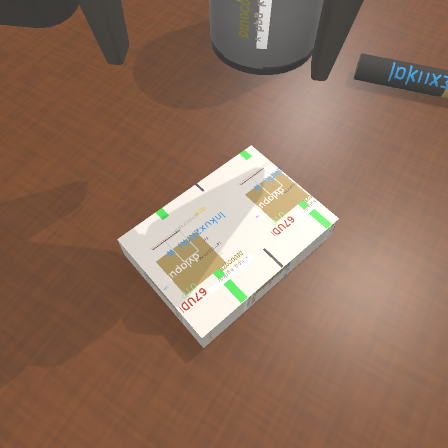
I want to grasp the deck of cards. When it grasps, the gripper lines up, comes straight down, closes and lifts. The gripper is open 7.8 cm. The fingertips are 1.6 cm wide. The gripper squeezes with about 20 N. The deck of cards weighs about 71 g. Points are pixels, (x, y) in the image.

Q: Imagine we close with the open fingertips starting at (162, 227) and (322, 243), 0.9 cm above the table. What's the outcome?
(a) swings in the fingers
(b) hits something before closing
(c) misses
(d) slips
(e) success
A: b
